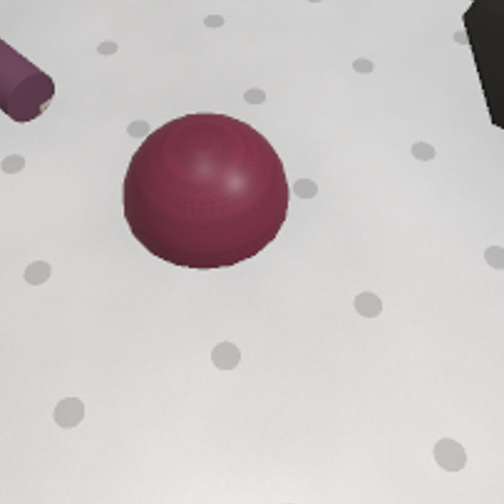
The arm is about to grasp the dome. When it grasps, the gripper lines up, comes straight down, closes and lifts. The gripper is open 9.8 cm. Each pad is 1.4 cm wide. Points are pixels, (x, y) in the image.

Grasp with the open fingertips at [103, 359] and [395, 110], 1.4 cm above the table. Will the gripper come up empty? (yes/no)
yes
